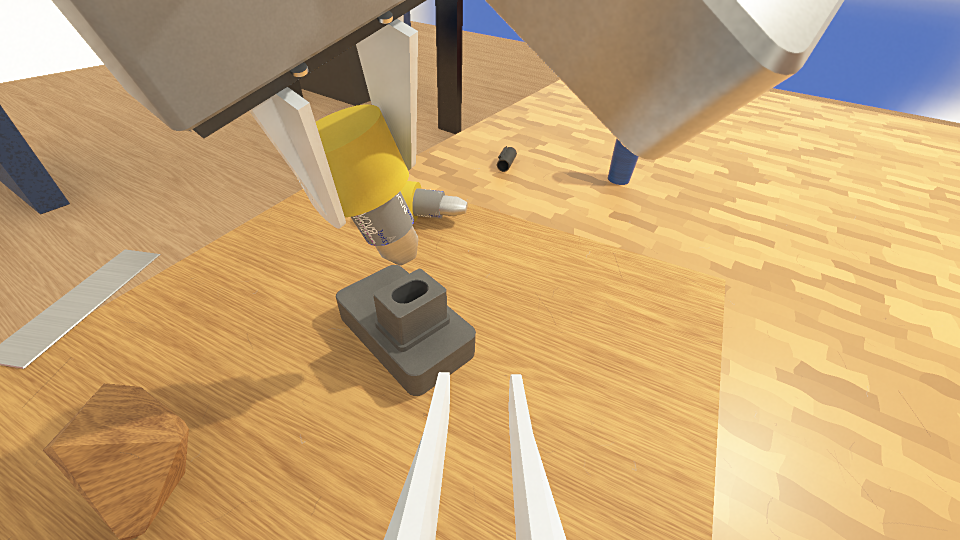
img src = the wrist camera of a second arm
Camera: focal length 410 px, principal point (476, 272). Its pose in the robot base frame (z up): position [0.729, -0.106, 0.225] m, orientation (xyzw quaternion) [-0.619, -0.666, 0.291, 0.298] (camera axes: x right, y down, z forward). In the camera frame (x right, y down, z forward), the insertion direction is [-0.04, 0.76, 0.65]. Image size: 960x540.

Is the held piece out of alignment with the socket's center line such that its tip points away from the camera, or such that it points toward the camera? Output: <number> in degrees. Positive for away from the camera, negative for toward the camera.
4

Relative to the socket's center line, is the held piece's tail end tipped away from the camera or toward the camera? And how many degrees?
toward, 4°

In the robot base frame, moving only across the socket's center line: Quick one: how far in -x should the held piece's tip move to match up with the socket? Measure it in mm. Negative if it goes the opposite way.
3

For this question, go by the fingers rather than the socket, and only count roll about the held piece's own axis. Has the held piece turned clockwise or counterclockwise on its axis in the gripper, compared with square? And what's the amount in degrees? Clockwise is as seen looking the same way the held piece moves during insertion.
clockwise, 23°

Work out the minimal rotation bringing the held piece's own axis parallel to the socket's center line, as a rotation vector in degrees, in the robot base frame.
[-17, -8, 0]

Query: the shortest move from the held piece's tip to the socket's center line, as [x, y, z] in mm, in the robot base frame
[-3.3, -0.5, 0.0]

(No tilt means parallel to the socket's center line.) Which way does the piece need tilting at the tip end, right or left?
Left

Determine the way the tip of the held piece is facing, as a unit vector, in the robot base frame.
[-0.13, 0.29, -0.95]

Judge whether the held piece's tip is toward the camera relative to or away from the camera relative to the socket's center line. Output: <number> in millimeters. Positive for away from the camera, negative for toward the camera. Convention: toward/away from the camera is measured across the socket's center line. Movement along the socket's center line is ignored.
-3

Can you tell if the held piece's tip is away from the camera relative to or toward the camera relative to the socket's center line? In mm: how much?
toward, 3 mm

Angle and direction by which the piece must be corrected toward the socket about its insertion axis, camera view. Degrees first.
18° counterclockwise

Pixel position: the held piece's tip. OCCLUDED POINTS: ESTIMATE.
(406, 258)

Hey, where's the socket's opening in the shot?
(410, 291)

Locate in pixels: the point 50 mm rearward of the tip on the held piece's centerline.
(365, 186)

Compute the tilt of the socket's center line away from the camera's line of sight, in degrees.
47°

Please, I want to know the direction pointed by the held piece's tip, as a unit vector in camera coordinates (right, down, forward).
[0.26, 0.65, 0.71]

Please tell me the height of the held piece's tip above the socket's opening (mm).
29 mm

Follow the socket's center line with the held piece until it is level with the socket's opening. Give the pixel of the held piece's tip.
(409, 295)

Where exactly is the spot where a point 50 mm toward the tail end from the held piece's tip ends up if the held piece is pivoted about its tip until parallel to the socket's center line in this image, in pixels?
(398, 176)

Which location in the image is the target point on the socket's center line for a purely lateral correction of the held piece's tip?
(406, 254)
